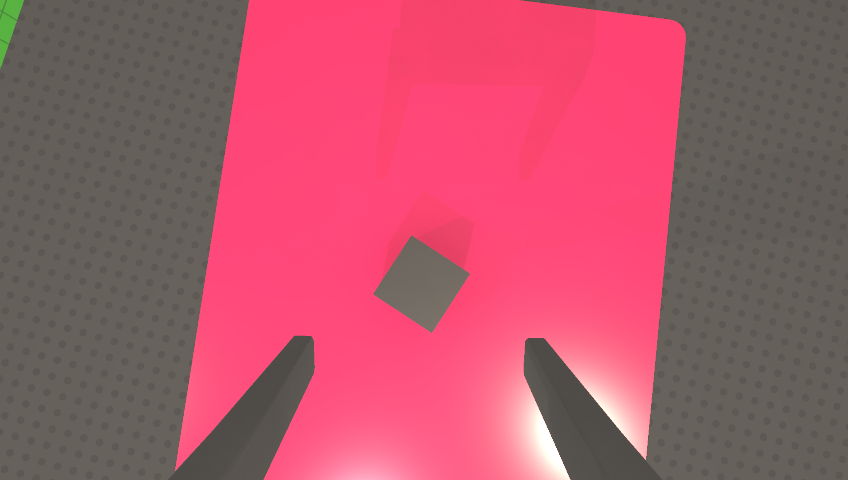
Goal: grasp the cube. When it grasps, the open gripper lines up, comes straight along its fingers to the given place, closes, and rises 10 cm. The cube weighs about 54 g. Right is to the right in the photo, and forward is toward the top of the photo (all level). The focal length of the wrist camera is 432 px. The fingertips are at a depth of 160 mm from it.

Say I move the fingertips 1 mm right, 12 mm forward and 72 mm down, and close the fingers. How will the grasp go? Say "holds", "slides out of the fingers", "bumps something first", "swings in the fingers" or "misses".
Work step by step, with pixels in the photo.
Open fingertips: (348, 303) and (492, 304)
Their height above the table: 46 mm
Way in: clear.
Between the pads: nothing. They close 5 mm short of it.
Answer: misses

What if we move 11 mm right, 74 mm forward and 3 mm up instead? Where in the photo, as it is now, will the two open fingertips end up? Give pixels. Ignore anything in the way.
(345, 154) and (553, 157)

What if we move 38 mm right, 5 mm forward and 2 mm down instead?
(416, 339) and (623, 341)
